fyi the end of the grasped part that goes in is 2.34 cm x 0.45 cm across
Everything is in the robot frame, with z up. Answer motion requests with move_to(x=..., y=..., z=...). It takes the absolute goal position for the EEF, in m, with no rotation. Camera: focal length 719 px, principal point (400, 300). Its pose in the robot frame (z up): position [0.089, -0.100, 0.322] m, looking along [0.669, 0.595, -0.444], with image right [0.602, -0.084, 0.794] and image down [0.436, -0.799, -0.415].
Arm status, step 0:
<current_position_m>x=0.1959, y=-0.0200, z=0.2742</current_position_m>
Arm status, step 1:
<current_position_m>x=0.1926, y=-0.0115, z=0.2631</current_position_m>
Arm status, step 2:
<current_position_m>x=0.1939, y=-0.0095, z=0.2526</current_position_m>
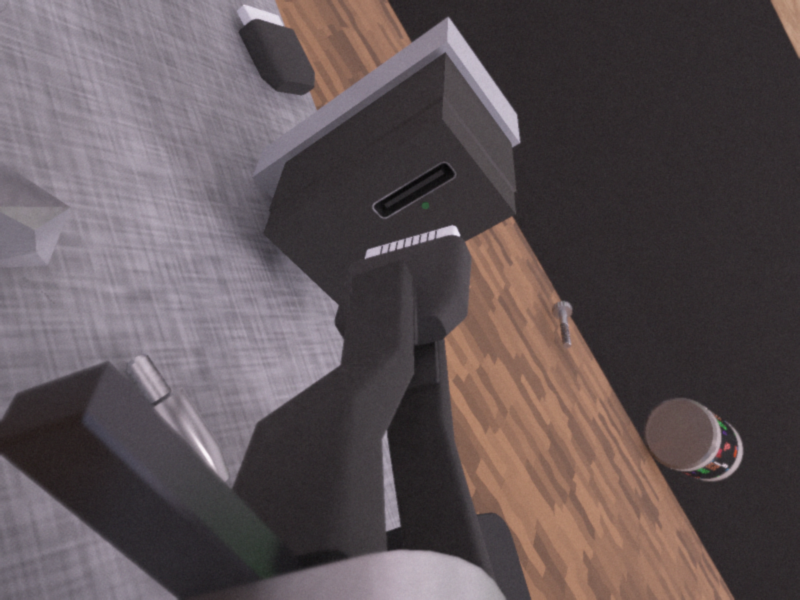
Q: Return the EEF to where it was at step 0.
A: move_to(x=0.1959, y=-0.0200, z=0.2742)
